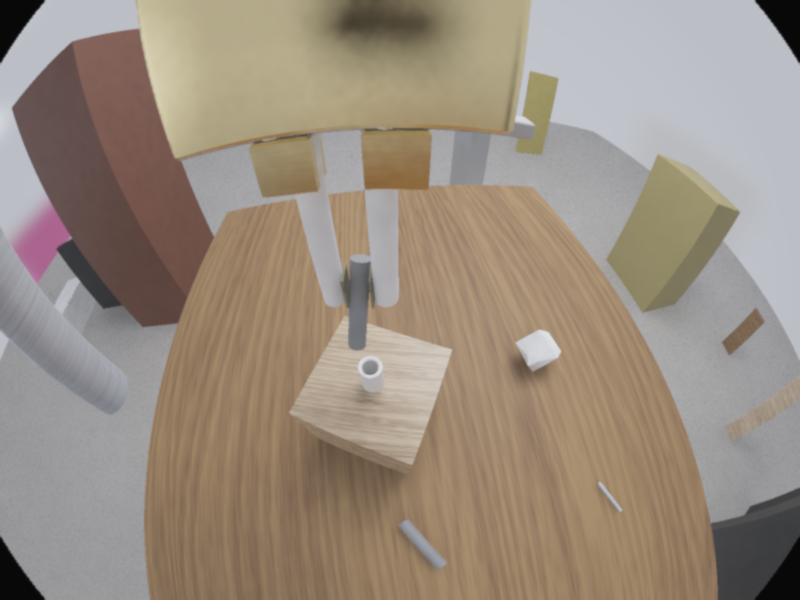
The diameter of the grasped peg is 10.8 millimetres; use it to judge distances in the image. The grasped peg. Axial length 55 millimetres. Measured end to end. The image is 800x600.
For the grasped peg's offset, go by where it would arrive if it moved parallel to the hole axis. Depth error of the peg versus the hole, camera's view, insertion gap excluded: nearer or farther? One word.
farther
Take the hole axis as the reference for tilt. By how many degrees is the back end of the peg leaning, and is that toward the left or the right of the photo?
11°, toward the right.
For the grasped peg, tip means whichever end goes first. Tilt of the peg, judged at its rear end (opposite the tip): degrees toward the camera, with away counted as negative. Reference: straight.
-18°
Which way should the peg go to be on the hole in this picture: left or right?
right
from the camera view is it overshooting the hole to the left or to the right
to the left
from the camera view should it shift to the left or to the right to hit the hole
to the right
